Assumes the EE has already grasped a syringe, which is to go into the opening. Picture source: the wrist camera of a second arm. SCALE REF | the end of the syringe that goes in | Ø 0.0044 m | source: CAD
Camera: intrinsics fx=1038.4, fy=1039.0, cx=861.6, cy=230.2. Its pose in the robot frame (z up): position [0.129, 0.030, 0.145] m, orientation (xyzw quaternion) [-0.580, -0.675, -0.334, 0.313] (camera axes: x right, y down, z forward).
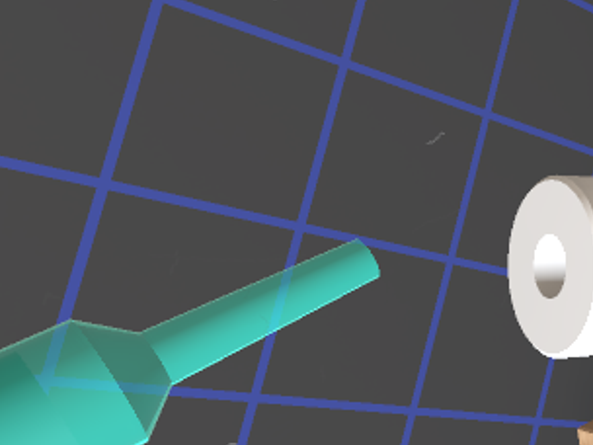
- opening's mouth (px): (549, 266)
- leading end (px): (367, 258)
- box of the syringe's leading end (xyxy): [355, 239, 379, 277]
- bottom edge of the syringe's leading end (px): (377, 277)
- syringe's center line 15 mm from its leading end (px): (170, 352)
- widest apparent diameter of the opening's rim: 64 px
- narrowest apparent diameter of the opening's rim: 32 px
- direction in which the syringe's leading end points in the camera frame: [0.66, -0.44, 0.62]

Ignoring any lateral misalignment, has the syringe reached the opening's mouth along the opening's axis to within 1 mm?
no
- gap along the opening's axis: 12.5 mm
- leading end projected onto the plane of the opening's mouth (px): (511, 256)

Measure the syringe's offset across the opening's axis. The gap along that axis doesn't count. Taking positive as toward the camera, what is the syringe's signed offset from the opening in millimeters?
-6.7 mm

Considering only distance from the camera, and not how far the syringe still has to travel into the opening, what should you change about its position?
Move it closer to the camera

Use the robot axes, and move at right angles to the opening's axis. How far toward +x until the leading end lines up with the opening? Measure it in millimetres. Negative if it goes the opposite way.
+0.3

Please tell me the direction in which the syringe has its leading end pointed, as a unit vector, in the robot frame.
[-0.54, 0.83, 0.13]

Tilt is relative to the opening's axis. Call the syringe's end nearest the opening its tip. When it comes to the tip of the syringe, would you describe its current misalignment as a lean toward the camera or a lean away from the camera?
Toward

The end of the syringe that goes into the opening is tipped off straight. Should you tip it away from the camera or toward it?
away

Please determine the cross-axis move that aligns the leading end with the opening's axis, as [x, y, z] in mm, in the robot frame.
[0.3, -1.0, 6.7]

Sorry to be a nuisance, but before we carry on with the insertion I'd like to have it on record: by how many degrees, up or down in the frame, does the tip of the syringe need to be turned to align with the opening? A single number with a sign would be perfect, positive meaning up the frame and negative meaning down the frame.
-26°

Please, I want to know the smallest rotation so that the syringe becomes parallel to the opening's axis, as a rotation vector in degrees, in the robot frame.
[0, 4, -26]
